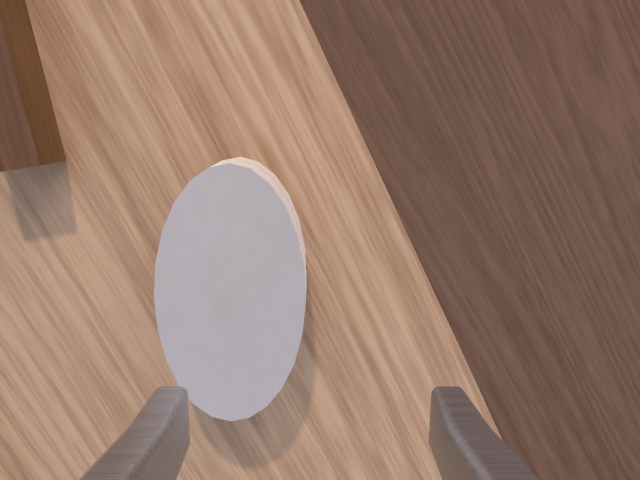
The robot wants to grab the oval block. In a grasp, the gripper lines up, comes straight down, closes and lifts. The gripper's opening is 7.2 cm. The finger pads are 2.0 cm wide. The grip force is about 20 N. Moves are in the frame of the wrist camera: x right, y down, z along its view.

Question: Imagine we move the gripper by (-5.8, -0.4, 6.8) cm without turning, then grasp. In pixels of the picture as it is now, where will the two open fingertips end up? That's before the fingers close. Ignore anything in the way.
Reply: (89, 355) and (260, 355)

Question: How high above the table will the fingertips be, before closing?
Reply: 0.6 cm

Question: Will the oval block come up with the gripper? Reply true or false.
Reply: false

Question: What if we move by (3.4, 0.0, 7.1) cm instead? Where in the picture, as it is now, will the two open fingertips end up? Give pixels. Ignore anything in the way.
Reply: (308, 363) and (476, 363)

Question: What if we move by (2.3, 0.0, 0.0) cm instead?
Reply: (266, 417) and (506, 417)

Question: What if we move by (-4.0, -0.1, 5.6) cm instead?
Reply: (121, 370) and (301, 370)

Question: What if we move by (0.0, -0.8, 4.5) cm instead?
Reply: (217, 357) and (406, 357)

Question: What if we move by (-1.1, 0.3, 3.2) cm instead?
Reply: (178, 398) and (380, 398)

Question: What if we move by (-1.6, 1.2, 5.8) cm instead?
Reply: (183, 399) and (361, 399)

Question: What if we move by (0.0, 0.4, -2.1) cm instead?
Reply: (169, 461) and (446, 460)
